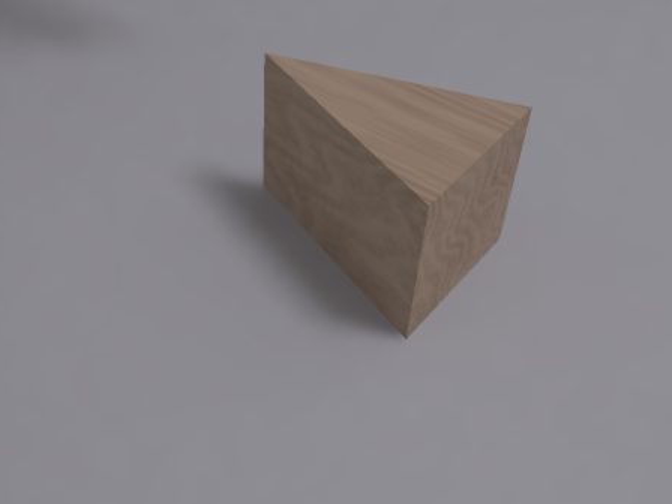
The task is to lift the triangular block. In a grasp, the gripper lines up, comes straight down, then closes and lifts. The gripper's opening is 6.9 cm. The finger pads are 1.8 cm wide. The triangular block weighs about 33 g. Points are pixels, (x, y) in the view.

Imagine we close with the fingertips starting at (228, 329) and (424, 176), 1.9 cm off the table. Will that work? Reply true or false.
false
